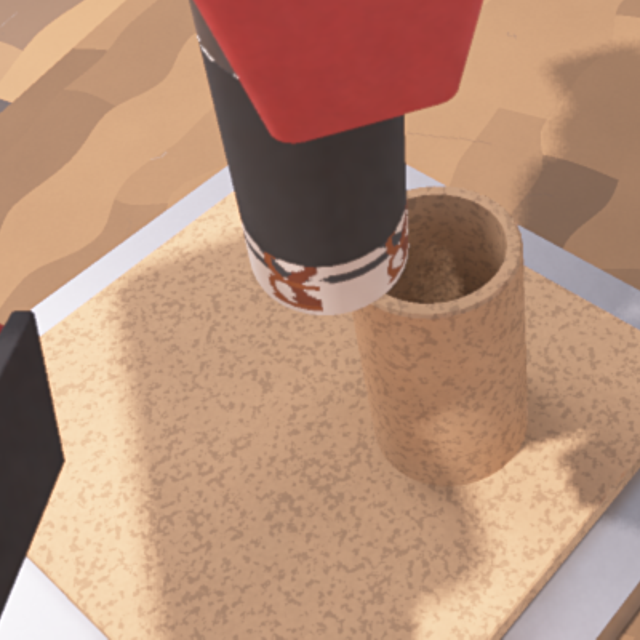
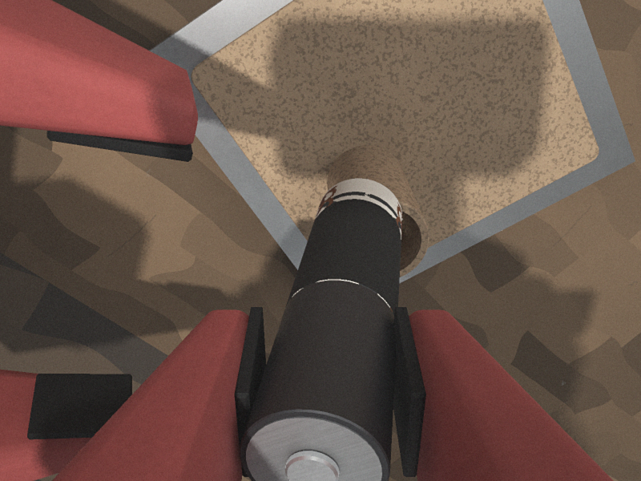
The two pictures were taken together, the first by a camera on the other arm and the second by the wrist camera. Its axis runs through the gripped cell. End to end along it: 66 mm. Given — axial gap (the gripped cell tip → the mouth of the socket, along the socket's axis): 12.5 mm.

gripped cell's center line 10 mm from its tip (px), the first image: (322, 197)
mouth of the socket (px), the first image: (432, 246)
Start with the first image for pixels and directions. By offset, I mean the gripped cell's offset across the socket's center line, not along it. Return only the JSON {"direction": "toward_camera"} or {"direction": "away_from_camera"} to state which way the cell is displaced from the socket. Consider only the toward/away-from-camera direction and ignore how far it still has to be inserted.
{"direction": "toward_camera"}
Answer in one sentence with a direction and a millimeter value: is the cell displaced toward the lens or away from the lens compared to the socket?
It is displaced 9.6 mm toward the lens.
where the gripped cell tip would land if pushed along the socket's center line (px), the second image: (354, 192)
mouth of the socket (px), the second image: (382, 243)
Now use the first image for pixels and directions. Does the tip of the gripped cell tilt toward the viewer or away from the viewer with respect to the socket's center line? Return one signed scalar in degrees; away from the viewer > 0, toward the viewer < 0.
11
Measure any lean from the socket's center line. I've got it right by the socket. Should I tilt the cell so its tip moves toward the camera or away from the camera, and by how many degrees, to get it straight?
Tip toward the camera, 11°
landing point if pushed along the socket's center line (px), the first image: (343, 317)
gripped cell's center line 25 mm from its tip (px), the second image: (348, 280)
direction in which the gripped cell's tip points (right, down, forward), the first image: [0.00, 0.60, 0.80]
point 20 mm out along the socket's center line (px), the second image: (395, 288)
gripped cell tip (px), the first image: (329, 248)
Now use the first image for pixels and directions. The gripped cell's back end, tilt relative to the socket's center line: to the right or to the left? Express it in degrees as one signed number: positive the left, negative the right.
-3
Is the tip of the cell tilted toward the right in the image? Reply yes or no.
no
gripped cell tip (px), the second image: (360, 216)
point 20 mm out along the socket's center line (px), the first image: (419, 130)
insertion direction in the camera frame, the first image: [0.07, 0.73, 0.68]
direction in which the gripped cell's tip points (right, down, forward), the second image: [0.14, -0.50, 0.86]
